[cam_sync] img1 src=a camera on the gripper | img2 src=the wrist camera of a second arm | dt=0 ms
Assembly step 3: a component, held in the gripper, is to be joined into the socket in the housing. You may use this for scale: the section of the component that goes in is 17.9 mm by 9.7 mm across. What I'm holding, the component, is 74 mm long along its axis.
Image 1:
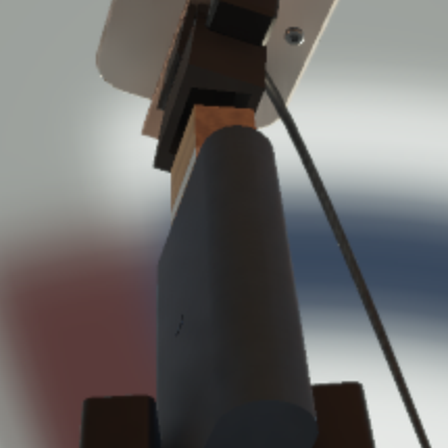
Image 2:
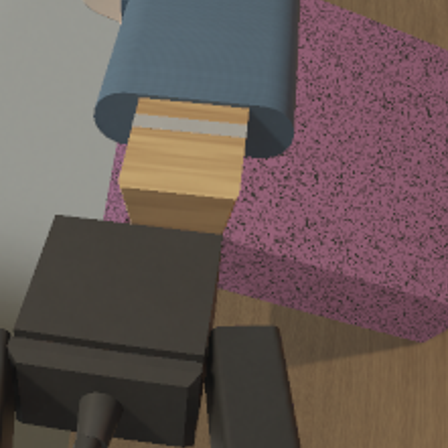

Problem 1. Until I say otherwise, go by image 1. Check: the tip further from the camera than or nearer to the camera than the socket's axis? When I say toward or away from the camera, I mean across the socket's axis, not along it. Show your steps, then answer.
Image 1: tip at (209, 143), socket at (207, 128)
Image 2: tip at (176, 215), socket at (137, 263)
Let g be the gap along the axis, d the offset away from image 1's camera, and s the offset to the right in image 1
s ≈ 0.7 mm
In image 1 it looks 2.4 mm out along the axis: 0.49 g + 0.87 d = 2.4
In image 2 it looks 8.5 mm out along the axis: 0.69 g + 0.03 d + 0.72 s = 8.5
Solving: g = 11.8 mm, d = -3.9 mm
Answer: nearer
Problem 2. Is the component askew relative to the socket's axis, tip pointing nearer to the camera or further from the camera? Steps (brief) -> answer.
Tip at (209, 143)
50 mm back along its center line: (221, 348)
If it were straight, that would be at (187, 337)
The difference has a component of 8.2 px further from the camera
At about 5.68 px/mm, that's 8.2 / 5.68 = 1.4 mm
Its back end leans asin(1.4 / 50) = 2° that way, so its tip points nearer to the camera
Answer: nearer
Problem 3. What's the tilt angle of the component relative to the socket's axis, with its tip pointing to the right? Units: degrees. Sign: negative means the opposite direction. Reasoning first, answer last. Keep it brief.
Tip at (209, 143)
50 mm back along its center line: (221, 348)
If it were straight, that would be at (187, 337)
The difference has a component of 35.8 px to the right
At about 7.68 px/mm, that's 35.8 / 7.68 = 4.7 mm
Its back end leans asin(4.7 / 50) = 5° that way, so its tip points to the left
Answer: -5
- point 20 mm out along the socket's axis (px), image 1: (200, 187)
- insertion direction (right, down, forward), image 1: [0.01, -0.56, 0.83]
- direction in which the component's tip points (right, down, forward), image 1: [-0.08, -0.59, 0.80]
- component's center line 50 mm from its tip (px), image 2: (210, 27)
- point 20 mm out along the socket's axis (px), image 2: (159, 177)
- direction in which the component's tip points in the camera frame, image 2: [-0.17, 0.67, -0.72]
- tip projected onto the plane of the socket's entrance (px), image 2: (165, 268)
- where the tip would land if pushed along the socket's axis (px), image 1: (213, 110)
